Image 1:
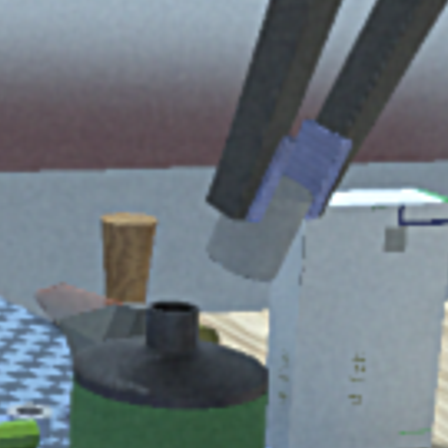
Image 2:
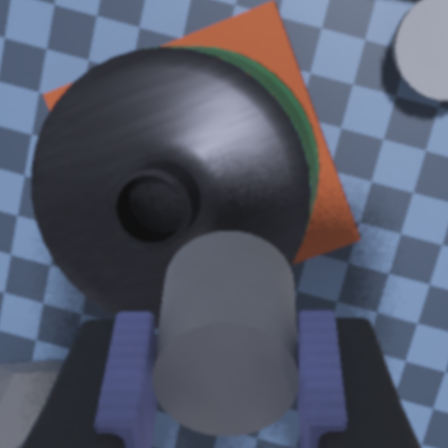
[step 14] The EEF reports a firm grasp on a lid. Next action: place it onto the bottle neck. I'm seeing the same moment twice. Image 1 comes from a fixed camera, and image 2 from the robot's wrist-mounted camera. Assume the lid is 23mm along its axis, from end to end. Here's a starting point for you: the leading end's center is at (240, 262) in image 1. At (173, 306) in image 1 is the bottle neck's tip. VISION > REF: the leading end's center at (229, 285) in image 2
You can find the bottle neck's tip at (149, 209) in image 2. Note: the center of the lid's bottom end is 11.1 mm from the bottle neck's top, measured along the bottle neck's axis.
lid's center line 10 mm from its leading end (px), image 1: (256, 228)
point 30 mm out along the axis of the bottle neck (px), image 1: (180, 189)
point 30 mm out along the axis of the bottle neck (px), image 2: (99, 249)
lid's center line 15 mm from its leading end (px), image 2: (227, 346)
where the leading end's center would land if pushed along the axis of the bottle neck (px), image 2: (238, 268)
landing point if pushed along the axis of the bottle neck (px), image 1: (237, 305)
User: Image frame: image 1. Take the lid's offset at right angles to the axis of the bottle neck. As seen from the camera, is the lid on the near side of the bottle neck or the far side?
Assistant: far
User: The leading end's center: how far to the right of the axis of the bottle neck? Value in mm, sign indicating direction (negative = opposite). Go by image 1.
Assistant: 16.0
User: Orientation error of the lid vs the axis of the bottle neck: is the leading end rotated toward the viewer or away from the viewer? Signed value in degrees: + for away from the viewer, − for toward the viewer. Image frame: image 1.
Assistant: 7.6
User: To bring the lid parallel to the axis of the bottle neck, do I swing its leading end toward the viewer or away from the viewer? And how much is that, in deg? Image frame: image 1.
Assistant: toward, 7.6 deg
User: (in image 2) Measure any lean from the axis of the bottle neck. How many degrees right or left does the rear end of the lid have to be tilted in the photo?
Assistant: 5.7° left.
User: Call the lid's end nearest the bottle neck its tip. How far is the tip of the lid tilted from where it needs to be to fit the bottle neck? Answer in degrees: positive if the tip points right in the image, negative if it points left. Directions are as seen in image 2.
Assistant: -5.7°
